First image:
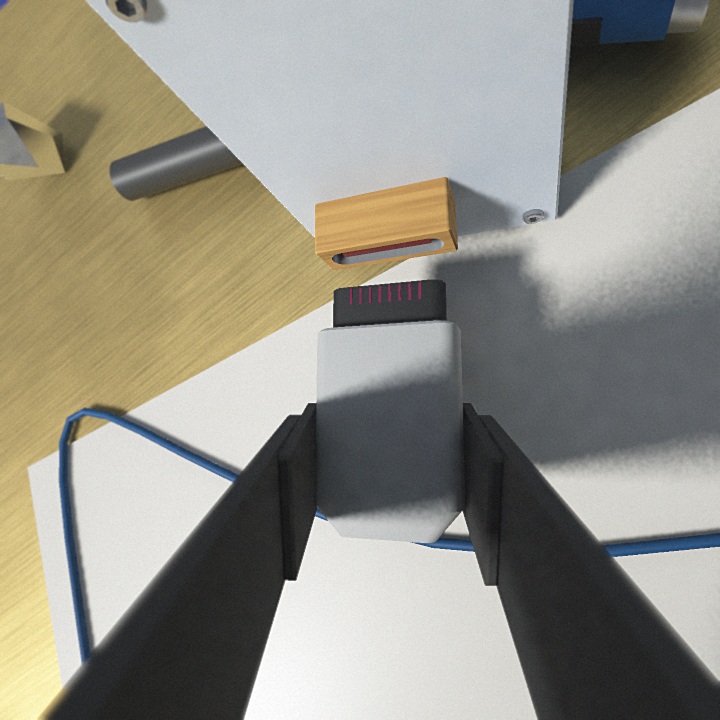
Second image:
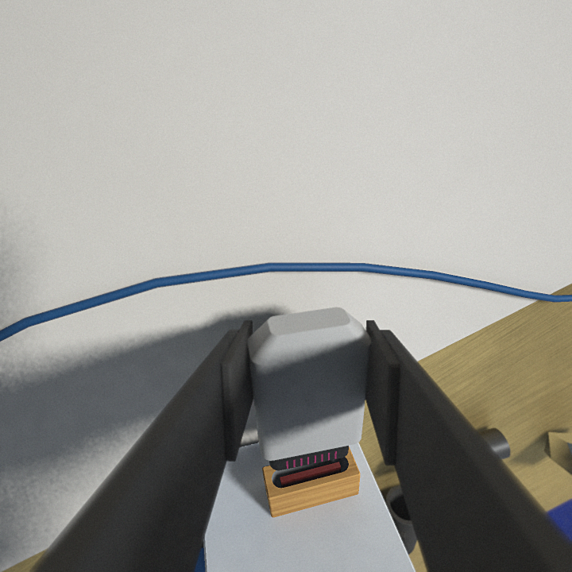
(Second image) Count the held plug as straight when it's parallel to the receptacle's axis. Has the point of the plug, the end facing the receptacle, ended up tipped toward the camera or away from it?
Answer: Toward the camera

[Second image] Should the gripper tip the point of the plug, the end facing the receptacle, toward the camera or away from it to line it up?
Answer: Away from it

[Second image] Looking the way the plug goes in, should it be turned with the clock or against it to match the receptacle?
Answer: Against it

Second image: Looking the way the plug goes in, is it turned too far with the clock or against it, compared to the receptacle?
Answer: With it

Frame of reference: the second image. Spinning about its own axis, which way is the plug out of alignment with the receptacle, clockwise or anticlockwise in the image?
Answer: It's out clockwise.

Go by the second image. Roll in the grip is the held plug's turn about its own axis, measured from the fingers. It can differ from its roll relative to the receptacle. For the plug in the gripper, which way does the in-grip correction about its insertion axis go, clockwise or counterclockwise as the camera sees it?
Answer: clockwise

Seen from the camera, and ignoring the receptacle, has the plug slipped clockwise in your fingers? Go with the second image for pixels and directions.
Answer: No
